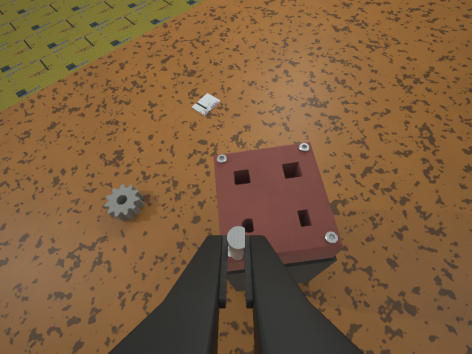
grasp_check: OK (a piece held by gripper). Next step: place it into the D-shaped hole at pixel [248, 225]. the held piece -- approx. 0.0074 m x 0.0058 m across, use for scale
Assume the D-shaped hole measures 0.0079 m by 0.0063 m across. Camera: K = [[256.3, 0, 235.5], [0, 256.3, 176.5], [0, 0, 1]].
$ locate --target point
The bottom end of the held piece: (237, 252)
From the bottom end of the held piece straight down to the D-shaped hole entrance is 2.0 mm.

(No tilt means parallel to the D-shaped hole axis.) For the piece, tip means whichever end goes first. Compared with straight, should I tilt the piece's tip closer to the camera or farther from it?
Closer to the camera.
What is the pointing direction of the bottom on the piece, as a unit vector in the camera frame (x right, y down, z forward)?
[0.00, 0.37, 0.93]
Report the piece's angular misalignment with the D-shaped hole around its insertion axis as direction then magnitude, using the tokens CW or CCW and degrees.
CW 7
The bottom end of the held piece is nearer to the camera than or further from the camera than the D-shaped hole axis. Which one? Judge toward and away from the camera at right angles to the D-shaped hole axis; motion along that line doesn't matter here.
Nearer
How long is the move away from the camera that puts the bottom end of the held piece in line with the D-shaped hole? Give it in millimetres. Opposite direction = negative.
+13.5
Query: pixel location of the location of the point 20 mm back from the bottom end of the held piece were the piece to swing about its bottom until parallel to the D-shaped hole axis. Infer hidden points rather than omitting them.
(234, 241)
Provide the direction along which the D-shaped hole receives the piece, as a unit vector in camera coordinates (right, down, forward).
[0.08, 0.49, 0.87]
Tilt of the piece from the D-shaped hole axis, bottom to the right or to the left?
Left
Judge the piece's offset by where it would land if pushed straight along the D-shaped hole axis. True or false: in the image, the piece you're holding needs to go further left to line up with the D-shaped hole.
False
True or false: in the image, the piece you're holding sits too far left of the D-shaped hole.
True
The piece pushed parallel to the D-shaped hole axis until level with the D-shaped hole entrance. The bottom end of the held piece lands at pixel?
(237, 253)
